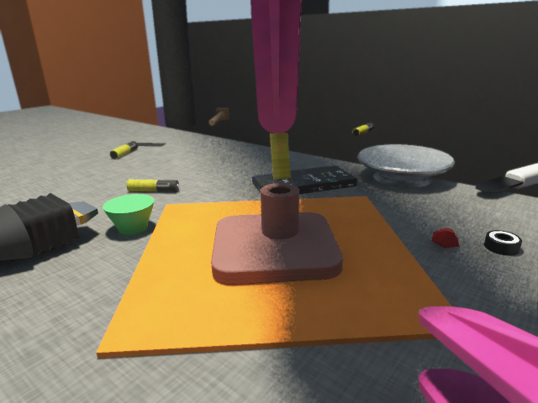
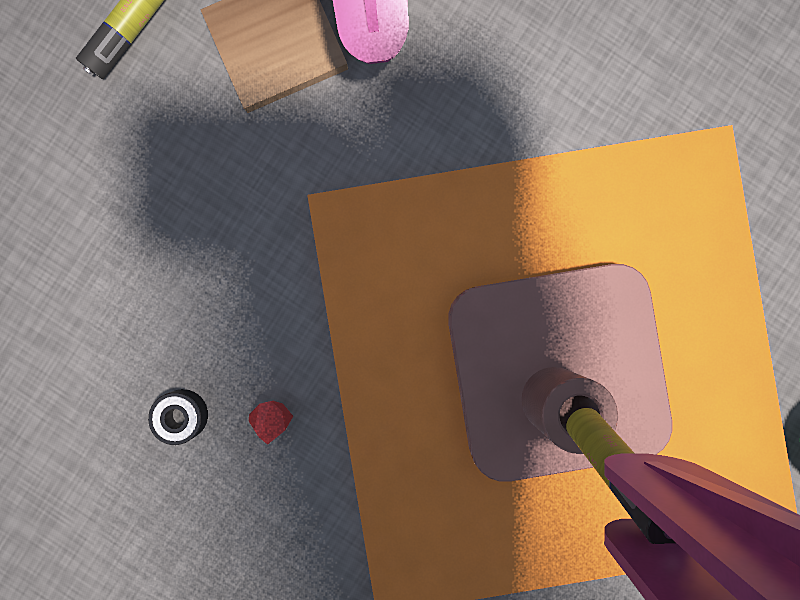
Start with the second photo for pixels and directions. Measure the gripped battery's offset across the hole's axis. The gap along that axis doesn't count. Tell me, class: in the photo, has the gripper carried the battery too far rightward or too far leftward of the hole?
It has carried it too far leftward.
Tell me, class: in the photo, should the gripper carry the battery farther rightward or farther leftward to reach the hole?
It should carry it farther rightward.
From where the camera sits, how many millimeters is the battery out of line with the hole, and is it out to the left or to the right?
1 mm, to the left
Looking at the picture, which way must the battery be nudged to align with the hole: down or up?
Up
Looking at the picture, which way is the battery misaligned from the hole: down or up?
Down
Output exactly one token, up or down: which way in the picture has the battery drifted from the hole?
down
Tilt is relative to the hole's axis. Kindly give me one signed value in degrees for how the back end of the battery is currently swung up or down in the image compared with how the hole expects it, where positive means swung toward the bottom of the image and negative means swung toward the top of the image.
+17°
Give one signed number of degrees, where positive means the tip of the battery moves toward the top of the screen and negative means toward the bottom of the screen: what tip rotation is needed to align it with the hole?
-17
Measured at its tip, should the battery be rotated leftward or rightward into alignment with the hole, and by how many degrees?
Rightward, 5°
